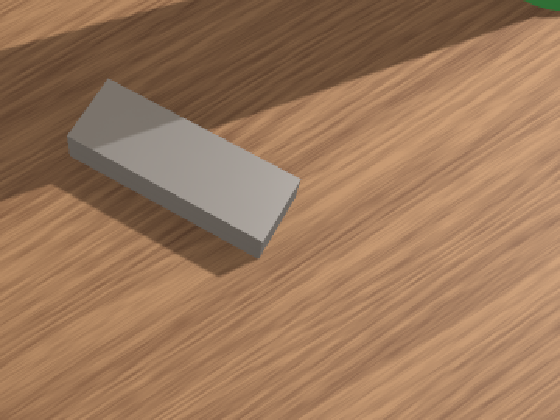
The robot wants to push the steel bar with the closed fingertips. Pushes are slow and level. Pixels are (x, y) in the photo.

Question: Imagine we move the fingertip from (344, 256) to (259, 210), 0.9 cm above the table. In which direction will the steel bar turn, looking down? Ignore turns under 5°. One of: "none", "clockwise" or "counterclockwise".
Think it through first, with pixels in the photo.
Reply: In the photo, it goes mostly left.
The center of mass is at (182, 167).
The push's line passes through the center of mass.
Pushing left, through the center of mass, slides it with almost no turn.
Answer: none
